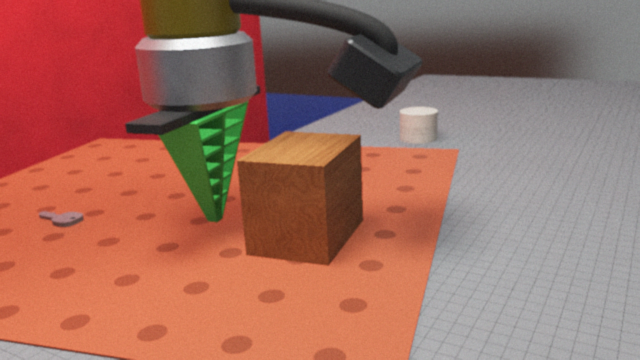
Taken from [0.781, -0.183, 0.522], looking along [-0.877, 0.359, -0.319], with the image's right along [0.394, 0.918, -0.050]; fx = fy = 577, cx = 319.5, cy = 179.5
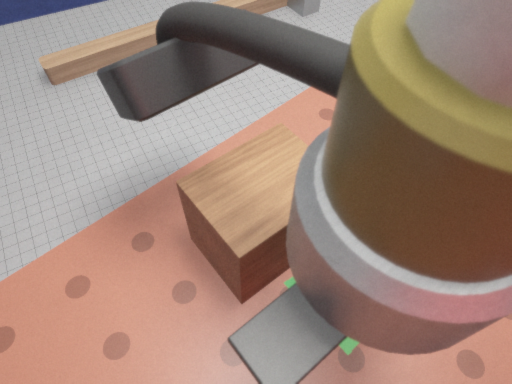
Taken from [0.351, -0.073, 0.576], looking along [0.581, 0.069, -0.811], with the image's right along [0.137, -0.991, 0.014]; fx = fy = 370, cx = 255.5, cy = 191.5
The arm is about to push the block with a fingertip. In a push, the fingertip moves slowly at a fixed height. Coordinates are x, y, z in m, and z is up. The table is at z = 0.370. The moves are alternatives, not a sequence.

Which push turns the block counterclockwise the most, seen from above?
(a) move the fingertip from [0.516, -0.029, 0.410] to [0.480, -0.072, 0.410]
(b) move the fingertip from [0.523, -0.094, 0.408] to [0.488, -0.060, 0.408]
(b)

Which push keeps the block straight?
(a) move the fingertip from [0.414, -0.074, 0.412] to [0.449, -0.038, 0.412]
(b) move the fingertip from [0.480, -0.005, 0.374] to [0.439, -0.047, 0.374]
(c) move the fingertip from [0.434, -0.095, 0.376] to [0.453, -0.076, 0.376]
(c)
